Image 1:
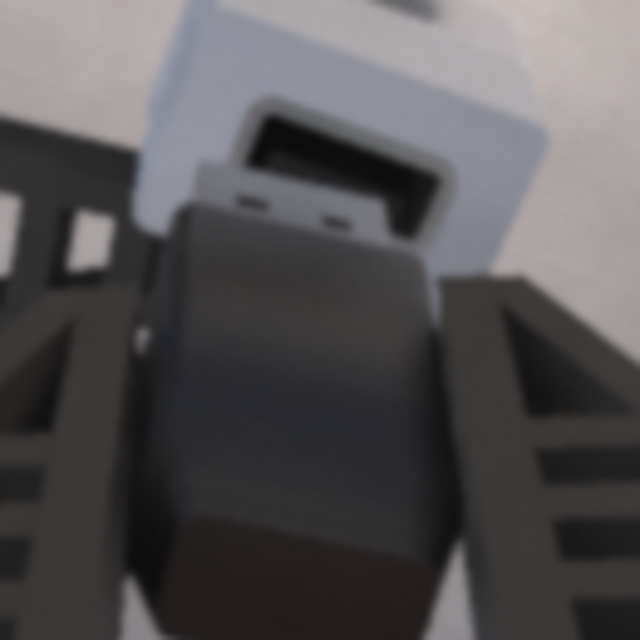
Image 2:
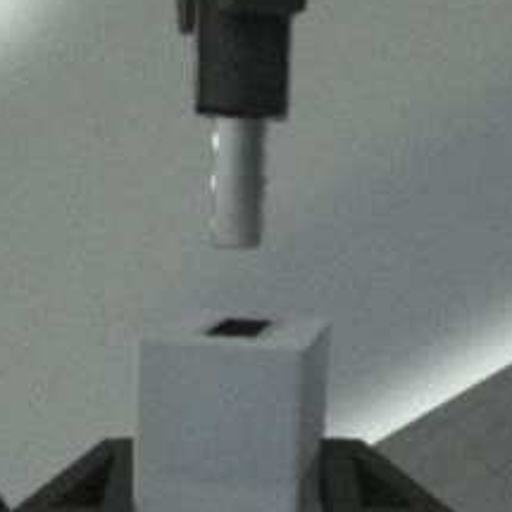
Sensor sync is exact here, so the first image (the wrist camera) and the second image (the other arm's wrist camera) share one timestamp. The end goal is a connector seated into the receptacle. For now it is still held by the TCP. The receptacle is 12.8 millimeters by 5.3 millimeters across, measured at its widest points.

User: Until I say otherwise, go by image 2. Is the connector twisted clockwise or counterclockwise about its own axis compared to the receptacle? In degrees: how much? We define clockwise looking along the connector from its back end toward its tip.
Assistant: 7° counterclockwise
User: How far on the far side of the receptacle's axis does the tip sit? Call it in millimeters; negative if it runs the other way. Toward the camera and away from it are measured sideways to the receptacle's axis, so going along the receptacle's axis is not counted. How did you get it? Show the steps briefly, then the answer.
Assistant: Image 2: tip at [239, 244], receptacle at [240, 327]
Image 1: tip at [283, 211], receptacle at [341, 177]
Let g be the gap along the axis, d the offset away from image 2's camera, and s the offset to the right in image 2
s ≈ -0.4 mm
In image 2 it looks 8.1 mm out along the axis: 0.99 g + 0.14 d = 8.1
In image 1 it looks -3.8 mm across the axis (right is positive): 0.96 d - 0.28 s = -3.8
Solving: g = 8.8 mm, d = -4.1 mm
Answer: -4.1
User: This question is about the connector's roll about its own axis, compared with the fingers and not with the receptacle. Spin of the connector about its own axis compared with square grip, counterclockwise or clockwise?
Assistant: clockwise
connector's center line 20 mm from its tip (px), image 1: [288, 348]
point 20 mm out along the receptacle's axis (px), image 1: [351, 301]
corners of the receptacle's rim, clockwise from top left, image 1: [265, 108], [445, 175], [414, 243], [236, 178]
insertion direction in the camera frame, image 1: [-0.02, -0.39, 0.92]
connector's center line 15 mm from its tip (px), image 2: [244, 85]
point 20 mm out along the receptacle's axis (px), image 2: [246, 127]
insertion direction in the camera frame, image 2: [-0.03, 0.97, 0.24]
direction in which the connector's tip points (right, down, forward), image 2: [-0.03, 0.97, 0.23]
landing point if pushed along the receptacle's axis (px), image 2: [236, 333]
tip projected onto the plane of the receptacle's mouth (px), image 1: [282, 161]
